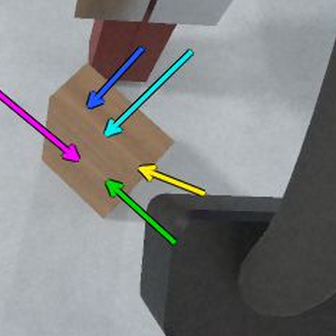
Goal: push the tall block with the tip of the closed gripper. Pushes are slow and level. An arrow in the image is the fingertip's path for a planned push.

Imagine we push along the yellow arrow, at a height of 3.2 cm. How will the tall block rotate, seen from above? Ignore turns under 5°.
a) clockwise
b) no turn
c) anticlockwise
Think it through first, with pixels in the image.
The push goes from (203, 193) to (141, 168).
In the image, it goes mostly left.
The center of mass is at (96, 152).
The push's line passes through the center of mass.
Pushing left, through the center of mass, slides it with almost no turn.
Answer: b
